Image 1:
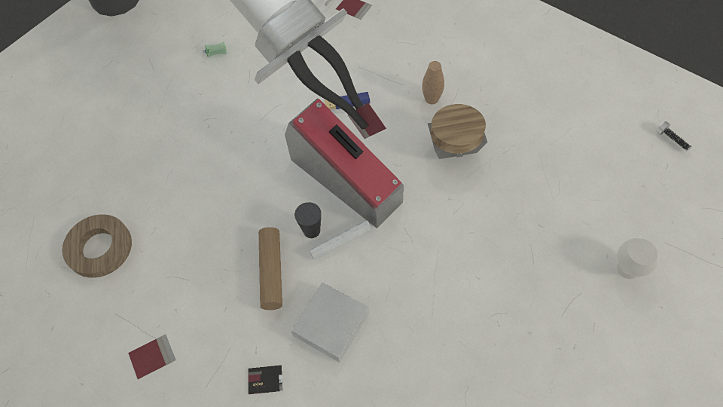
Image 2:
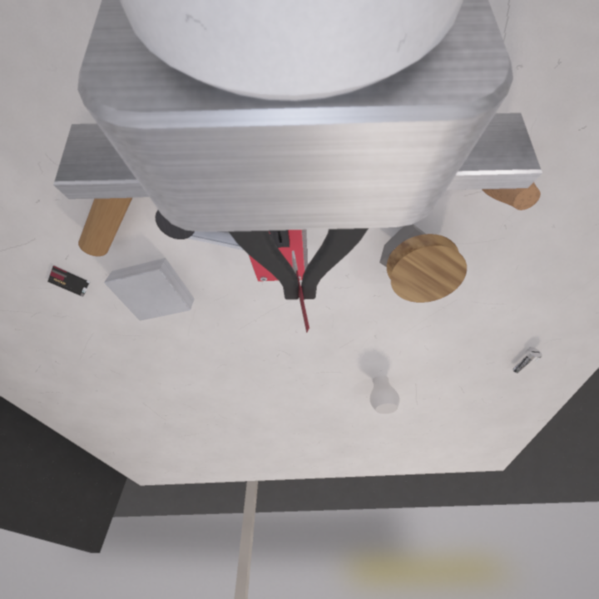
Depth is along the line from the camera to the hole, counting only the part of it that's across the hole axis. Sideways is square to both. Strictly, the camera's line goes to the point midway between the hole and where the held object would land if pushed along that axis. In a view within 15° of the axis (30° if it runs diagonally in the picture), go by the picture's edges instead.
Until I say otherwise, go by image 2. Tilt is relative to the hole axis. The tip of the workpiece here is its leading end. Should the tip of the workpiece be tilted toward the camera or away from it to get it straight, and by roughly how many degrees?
Away from the camera, 15°
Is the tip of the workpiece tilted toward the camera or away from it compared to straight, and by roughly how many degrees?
Toward the camera, 15°
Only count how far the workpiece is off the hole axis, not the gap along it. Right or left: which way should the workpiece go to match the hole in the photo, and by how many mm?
Left, 8 mm
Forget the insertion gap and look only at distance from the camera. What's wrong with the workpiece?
Too close to the camera.
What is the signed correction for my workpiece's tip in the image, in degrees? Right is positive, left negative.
11°
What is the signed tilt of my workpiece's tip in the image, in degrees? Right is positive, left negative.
-11°
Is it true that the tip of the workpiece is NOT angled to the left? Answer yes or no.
no
